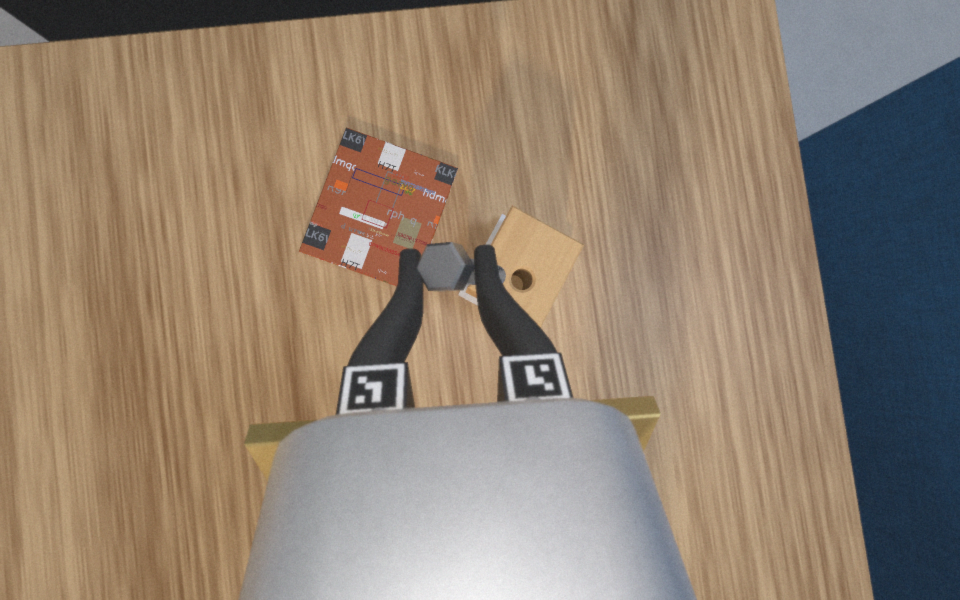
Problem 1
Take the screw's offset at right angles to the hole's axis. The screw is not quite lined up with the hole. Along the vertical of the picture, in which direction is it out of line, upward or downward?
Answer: Downward

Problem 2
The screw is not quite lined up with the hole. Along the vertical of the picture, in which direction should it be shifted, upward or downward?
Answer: Upward

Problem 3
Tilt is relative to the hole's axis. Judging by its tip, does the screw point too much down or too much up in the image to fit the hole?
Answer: up

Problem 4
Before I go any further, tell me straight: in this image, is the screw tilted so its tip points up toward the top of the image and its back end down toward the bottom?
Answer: Yes

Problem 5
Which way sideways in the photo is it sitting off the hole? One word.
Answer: left

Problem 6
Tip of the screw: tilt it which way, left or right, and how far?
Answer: 23° to the left
